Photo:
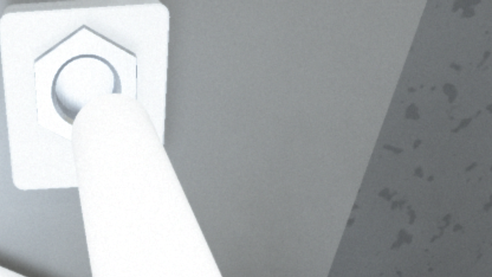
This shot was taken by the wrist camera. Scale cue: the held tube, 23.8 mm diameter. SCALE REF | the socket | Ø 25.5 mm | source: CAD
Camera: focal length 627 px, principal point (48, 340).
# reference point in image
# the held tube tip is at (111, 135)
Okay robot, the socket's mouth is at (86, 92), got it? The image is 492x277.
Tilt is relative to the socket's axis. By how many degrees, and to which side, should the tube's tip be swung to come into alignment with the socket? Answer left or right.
2 degrees, right

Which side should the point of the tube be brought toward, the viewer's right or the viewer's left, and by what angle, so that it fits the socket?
The viewer's right, 2°

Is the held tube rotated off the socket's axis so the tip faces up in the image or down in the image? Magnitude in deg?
up, 4°

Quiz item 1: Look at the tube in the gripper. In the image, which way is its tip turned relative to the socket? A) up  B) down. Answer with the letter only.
A

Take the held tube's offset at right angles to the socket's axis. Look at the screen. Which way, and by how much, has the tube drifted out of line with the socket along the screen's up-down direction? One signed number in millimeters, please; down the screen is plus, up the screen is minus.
-8.5 mm

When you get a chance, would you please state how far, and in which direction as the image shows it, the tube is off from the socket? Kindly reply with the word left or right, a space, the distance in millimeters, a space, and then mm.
right 2.9 mm

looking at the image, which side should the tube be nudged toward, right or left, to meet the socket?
left
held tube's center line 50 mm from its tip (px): (135, 216)
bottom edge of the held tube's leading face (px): (109, 174)
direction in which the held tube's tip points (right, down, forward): [-0.03, -0.63, 0.78]
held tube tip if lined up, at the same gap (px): (100, 164)
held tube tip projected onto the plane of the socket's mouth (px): (93, 70)
